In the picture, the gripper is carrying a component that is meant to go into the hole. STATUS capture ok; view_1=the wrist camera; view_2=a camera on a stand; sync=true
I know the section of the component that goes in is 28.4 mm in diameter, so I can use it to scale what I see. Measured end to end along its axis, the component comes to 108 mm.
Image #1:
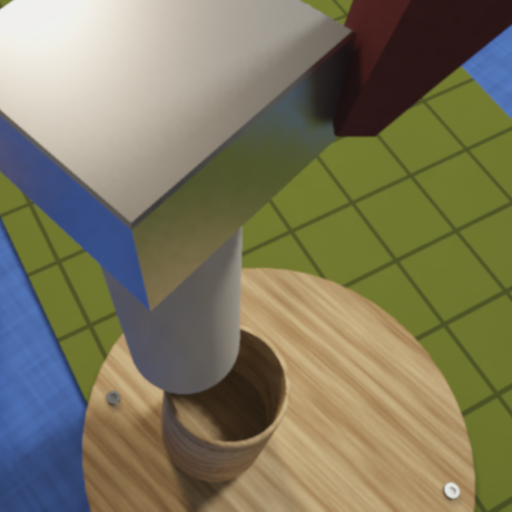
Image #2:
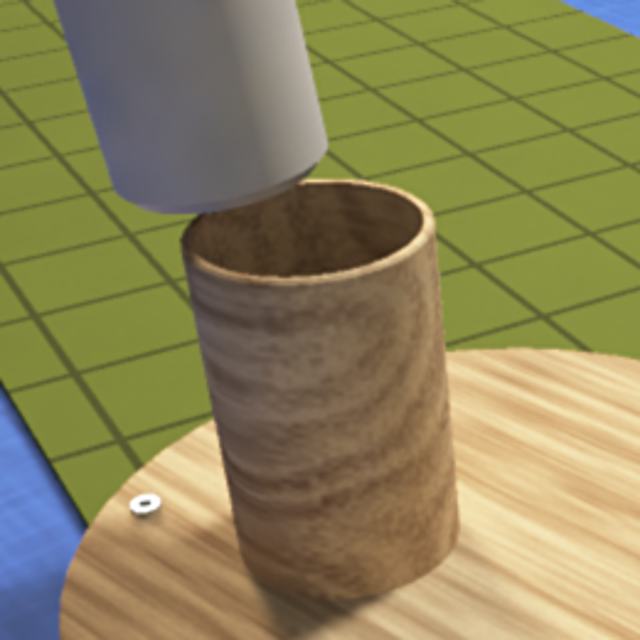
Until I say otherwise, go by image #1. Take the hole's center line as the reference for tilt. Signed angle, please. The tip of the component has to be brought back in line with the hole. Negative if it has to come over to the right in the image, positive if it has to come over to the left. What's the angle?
6.1°
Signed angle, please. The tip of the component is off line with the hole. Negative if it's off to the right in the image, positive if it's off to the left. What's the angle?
-6.1°
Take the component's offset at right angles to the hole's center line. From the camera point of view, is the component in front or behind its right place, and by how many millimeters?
Behind, 6.2 mm
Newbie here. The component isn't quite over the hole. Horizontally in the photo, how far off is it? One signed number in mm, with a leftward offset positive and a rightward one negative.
+13.1 mm
